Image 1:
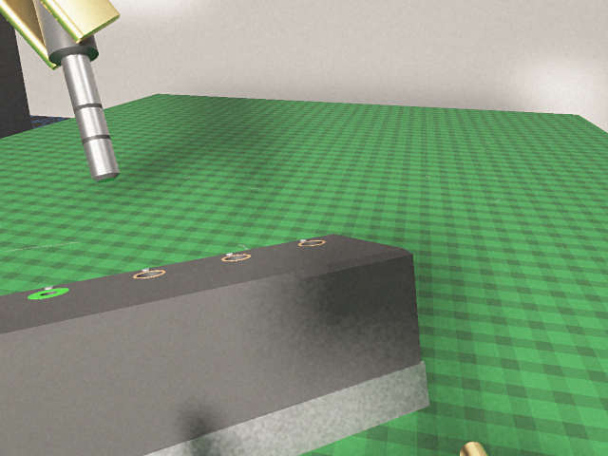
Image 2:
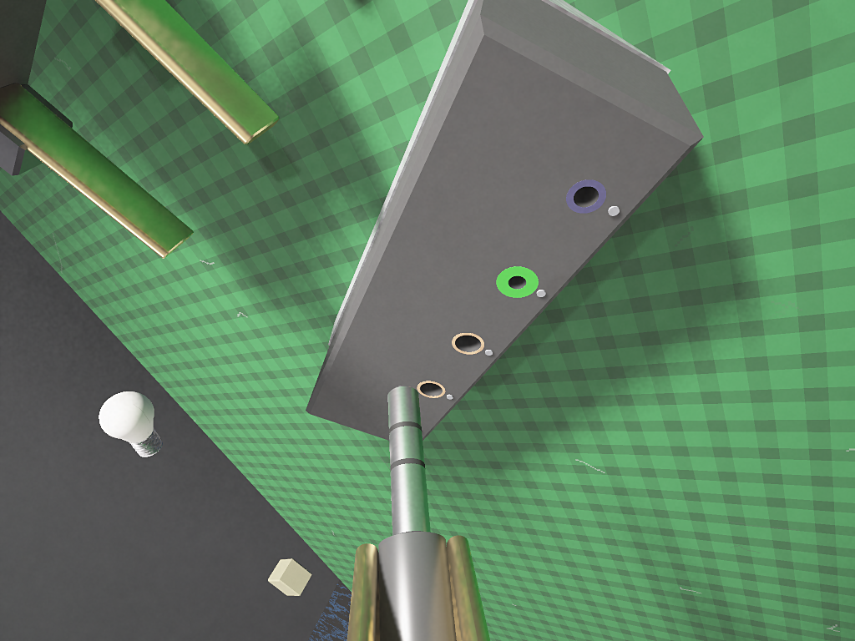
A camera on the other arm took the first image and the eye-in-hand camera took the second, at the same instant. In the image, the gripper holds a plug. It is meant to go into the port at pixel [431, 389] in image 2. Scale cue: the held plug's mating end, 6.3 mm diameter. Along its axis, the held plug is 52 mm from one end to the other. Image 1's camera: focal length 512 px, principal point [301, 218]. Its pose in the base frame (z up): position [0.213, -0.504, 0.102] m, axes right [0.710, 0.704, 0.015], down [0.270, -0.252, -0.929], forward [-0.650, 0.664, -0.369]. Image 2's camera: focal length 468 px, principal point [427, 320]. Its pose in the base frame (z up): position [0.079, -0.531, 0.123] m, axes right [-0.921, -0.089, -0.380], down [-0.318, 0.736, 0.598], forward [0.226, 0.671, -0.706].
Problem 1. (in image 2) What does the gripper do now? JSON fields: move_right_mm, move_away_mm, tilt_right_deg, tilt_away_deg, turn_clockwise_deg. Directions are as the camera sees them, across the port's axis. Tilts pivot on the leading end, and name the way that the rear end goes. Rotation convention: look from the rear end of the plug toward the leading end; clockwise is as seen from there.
{"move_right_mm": 6.7, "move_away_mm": 37.0, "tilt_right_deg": -13, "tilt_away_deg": 1, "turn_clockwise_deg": 0}
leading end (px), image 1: [106, 180]
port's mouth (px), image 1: [236, 257]
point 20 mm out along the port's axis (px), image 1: [227, 190]
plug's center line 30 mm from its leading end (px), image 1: [74, 56]
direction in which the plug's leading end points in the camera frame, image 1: [0.26, 0.96, -0.03]
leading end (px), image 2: [403, 391]
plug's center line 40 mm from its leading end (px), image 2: [416, 614]
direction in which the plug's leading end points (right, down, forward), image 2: [-0.09, -0.73, 0.68]
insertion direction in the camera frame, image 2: [0.14, -0.72, 0.68]
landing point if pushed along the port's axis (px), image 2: [422, 300]
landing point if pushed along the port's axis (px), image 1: [124, 293]
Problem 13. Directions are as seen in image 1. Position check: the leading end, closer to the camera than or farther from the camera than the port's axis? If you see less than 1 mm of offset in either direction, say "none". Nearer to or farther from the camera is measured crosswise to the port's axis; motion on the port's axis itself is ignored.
closer
